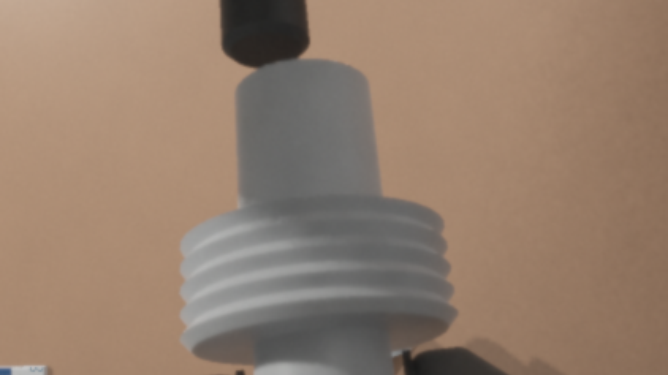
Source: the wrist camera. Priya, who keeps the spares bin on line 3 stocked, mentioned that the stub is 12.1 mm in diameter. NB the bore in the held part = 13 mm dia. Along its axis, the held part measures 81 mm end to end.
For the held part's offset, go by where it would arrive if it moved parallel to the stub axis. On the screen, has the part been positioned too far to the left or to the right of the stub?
It has been positioned too far to the right.
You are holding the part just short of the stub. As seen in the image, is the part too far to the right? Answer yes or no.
Yes
